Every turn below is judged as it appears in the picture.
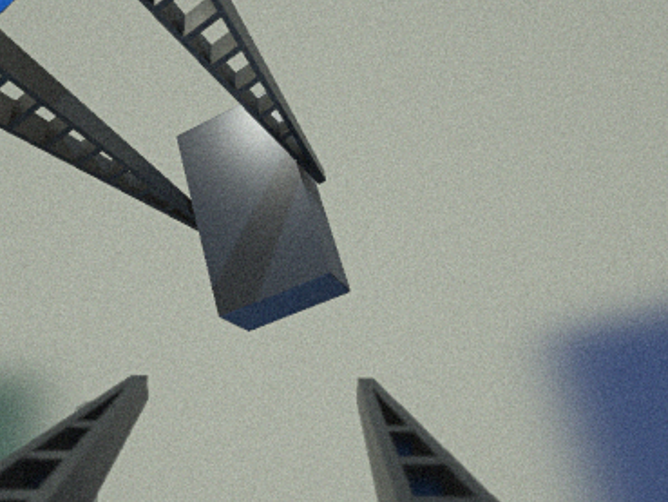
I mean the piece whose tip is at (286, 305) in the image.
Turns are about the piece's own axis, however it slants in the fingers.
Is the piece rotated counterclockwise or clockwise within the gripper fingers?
Clockwise
